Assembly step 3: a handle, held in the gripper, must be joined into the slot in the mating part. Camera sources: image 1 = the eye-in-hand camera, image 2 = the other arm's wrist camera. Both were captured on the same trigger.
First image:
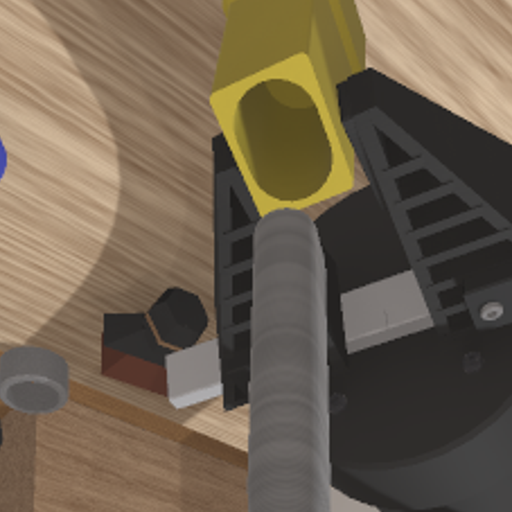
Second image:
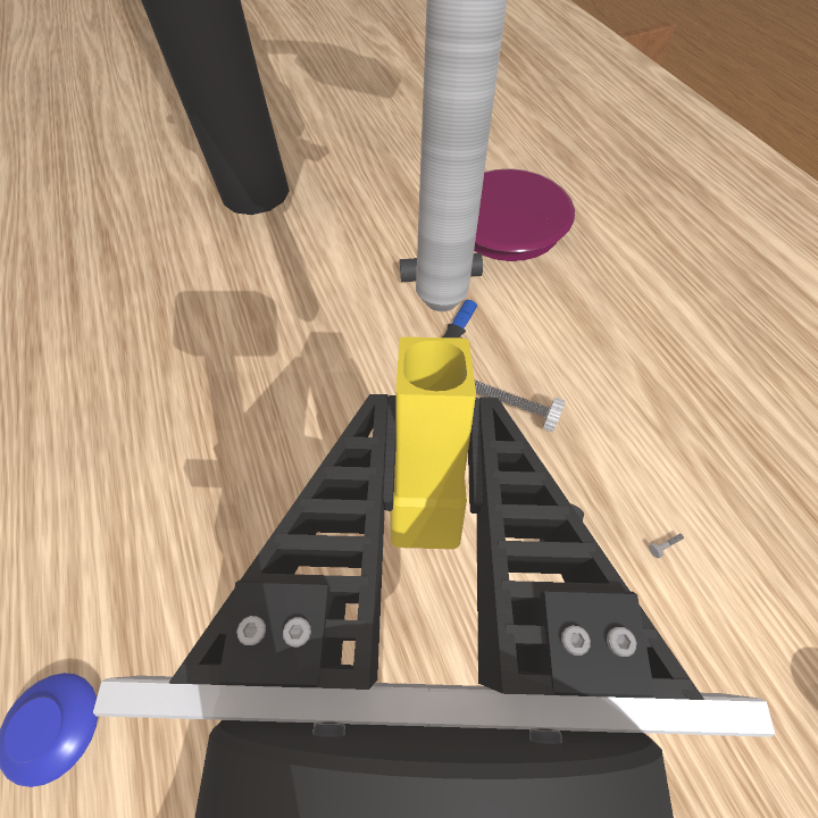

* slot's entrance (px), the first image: x=283, y=143
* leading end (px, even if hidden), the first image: x=290, y=235
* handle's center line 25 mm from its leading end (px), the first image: x=290, y=343
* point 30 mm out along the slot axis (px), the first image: x=272, y=239
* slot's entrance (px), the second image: x=435, y=364
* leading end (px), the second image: x=442, y=297
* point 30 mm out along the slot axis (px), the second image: x=442, y=243
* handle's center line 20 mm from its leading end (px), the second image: x=450, y=202
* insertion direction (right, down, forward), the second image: [-0.02, 0.76, 0.65]
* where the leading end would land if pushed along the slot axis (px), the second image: x=436, y=377
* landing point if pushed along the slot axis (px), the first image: x=296, y=171

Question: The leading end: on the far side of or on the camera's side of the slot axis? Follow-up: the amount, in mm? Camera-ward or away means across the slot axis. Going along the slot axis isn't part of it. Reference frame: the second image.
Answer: 5 mm to the camera's side

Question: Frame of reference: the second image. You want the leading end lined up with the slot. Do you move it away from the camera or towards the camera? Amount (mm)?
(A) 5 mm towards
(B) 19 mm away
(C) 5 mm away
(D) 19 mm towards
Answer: C

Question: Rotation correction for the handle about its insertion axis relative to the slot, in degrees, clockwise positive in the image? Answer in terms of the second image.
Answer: -8

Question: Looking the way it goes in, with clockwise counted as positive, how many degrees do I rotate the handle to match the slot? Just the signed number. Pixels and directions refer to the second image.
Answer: -8

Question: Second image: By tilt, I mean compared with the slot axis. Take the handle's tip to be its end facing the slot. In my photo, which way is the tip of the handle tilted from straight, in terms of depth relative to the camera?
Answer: Away from the camera

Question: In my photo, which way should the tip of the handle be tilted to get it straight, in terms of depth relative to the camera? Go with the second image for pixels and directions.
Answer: Toward the camera

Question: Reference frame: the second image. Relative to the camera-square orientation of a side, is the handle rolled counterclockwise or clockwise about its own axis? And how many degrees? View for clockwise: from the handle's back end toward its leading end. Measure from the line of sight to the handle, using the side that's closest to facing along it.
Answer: 4° clockwise

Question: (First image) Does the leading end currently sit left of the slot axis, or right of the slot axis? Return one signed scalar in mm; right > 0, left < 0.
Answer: 3

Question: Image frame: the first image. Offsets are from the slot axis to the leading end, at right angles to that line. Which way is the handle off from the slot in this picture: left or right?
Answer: right

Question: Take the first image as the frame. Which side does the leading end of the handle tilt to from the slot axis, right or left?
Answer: left

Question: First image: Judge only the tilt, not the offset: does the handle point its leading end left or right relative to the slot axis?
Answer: left
